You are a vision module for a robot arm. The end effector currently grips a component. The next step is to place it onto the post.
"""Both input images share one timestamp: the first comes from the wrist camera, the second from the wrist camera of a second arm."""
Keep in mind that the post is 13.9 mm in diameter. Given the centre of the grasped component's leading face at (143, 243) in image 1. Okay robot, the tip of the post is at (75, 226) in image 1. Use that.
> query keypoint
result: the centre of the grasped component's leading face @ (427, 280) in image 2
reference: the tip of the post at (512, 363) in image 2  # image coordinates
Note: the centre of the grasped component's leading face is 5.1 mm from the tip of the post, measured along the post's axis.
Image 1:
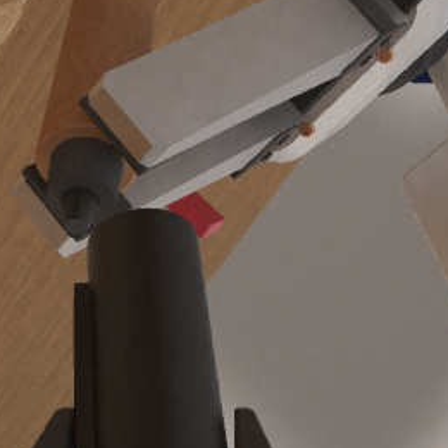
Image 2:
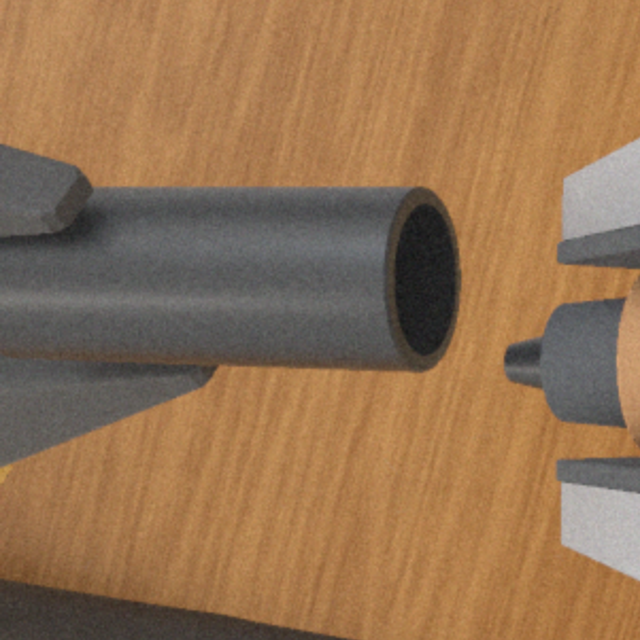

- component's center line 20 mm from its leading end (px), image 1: (151, 346)
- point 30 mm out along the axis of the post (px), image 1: (49, 376)
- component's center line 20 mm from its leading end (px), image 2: (248, 277)
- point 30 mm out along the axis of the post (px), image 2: (280, 363)
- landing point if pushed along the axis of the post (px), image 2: (471, 278)
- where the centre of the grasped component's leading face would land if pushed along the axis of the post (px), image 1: (145, 221)
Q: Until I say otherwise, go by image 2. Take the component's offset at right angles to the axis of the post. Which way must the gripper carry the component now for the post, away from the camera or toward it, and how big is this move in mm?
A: Away from the camera, 8.5 mm.
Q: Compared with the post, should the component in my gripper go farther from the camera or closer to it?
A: It should go farther from the camera.
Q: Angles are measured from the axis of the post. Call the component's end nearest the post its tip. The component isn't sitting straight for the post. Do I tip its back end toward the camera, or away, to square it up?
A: Away
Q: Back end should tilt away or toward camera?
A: away
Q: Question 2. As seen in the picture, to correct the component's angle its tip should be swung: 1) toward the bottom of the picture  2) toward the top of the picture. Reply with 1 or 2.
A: 2
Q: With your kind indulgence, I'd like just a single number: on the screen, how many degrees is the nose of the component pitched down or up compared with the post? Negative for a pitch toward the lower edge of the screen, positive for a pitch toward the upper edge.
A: -2°
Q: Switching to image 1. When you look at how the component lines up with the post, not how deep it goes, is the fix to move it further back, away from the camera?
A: Yes
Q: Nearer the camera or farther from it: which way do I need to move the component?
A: Farther from it.
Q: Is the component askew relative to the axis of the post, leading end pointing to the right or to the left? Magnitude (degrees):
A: 8 degrees left
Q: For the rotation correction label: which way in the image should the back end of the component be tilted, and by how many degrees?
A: Left, 8°
